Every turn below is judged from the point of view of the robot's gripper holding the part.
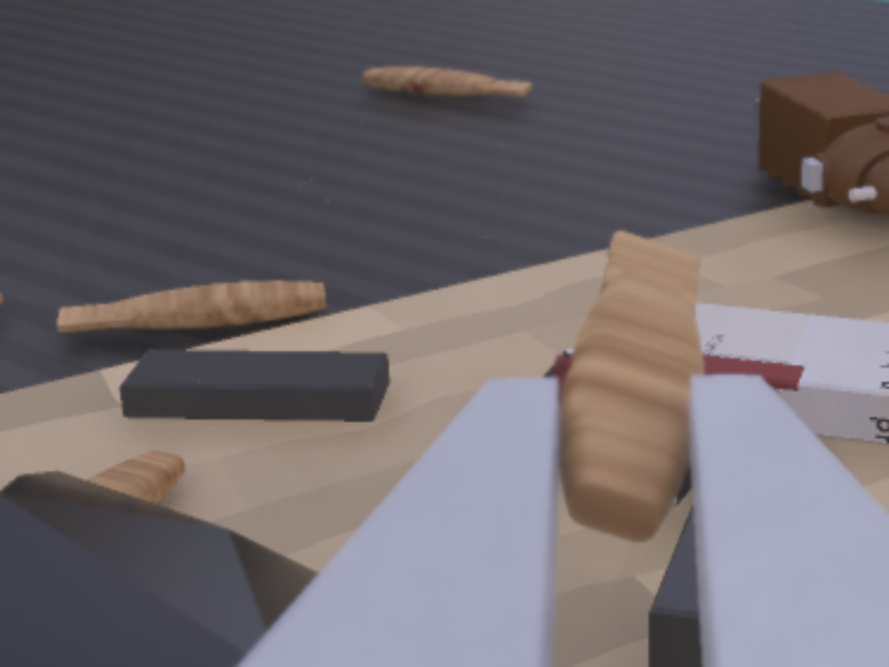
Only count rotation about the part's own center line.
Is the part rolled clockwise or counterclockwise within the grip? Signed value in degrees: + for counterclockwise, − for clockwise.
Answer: -18.8
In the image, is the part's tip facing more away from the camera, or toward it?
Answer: Away
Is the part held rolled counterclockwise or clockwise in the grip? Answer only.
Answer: Clockwise
